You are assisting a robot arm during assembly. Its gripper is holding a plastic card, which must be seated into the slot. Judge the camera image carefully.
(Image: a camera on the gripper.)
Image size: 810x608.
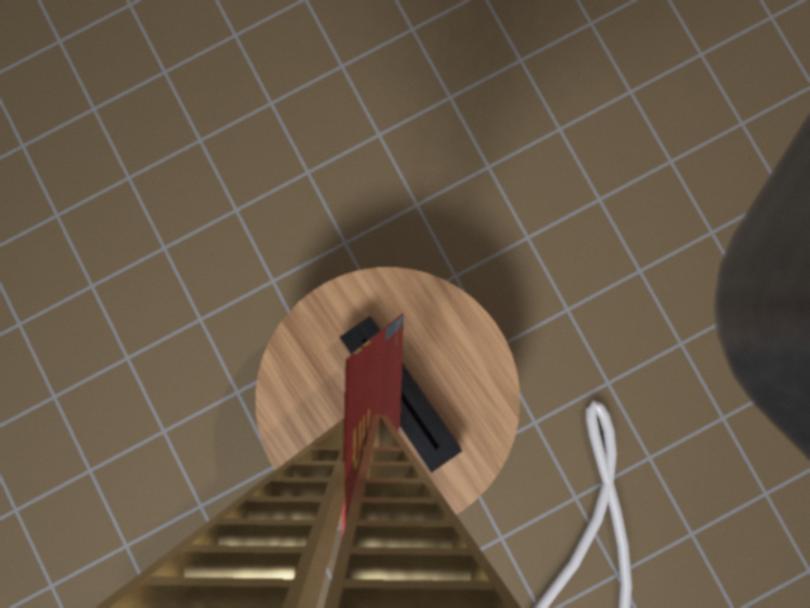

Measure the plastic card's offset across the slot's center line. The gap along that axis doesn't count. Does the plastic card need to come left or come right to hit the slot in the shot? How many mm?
Left, 1 mm

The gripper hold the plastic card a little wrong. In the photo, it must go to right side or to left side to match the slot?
Left side

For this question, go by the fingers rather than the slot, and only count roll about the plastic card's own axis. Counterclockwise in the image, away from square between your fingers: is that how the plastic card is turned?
No

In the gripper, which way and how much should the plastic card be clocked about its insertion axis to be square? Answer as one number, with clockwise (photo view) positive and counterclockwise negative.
-2°

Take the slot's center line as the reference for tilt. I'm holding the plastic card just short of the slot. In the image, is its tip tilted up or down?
Up

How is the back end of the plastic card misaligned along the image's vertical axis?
Tilted down

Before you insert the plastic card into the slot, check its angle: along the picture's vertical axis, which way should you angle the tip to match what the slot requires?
Down

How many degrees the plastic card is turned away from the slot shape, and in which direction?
38° clockwise

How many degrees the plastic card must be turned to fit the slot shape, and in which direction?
38° counterclockwise

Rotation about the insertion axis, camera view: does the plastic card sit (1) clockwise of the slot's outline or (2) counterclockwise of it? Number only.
1

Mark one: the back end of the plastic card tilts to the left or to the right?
left

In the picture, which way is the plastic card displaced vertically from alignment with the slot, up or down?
Up

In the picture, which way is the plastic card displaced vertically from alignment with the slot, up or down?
Up

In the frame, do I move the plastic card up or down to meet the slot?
down
